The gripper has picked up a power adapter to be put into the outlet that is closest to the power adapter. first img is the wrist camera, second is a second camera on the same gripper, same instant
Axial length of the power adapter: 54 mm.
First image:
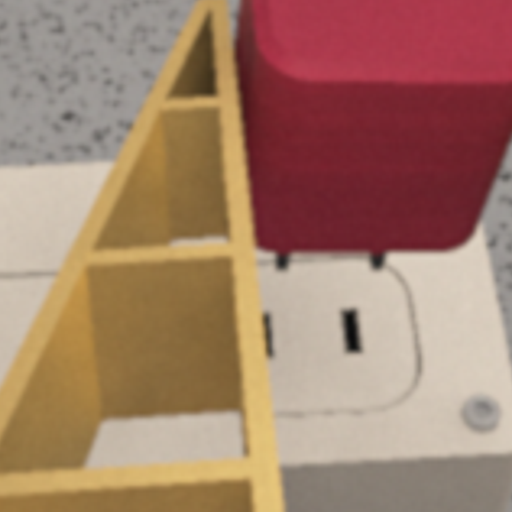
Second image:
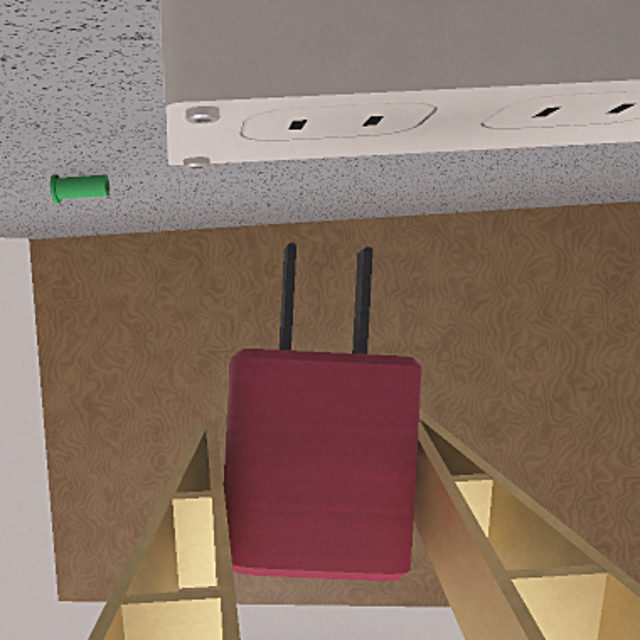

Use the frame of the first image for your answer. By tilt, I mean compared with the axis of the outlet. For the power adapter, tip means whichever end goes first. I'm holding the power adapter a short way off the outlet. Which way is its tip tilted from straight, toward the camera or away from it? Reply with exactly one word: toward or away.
away
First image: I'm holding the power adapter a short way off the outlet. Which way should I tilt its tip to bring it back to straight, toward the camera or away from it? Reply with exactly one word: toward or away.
toward
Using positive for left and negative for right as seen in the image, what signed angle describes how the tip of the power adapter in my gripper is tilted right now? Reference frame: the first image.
7°
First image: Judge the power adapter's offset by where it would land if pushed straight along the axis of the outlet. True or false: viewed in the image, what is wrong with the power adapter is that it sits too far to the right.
True
